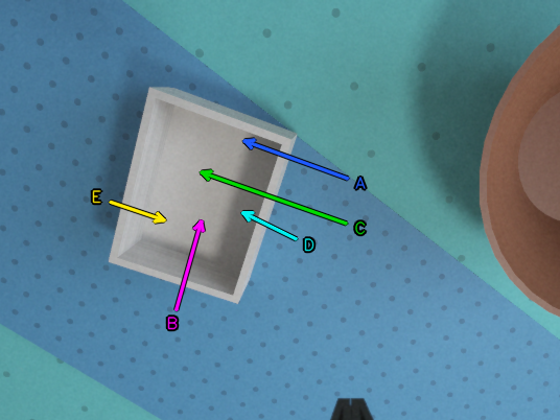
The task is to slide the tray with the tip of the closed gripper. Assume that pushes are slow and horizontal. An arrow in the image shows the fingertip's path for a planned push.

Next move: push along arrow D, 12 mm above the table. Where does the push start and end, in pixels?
From [296, 238] to [243, 212]

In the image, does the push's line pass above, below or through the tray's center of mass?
Through it

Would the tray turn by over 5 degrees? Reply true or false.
false
